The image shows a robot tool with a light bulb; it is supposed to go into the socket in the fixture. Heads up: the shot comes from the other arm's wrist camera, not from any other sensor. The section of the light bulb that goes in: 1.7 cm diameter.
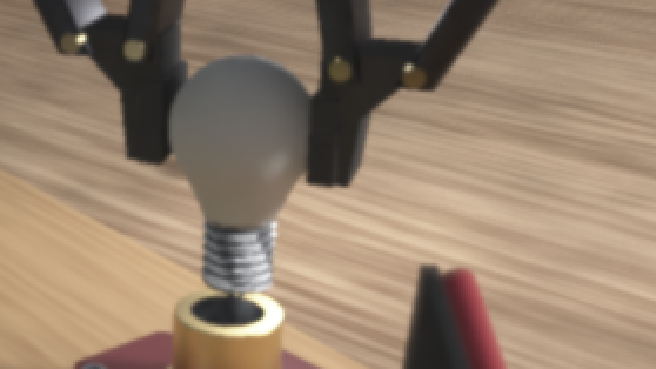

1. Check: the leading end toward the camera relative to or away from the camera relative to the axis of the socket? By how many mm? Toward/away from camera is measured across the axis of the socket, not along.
6 mm away
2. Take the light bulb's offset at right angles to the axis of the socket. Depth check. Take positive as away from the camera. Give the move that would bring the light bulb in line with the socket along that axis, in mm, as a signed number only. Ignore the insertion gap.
-6
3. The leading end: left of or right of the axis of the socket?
Right
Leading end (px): (236, 281)
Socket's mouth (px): (228, 310)
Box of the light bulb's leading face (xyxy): [203, 268, 270, 295]
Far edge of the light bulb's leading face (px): (237, 268)
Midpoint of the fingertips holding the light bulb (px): (243, 162)
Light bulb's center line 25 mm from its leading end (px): (241, 179)
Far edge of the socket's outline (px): (229, 294)
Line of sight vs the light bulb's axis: 66.1°
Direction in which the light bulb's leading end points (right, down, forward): [0.00, 0.96, 0.27]
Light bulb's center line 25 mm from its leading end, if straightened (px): (241, 179)
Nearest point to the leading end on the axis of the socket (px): (229, 291)
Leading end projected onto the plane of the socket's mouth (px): (236, 300)
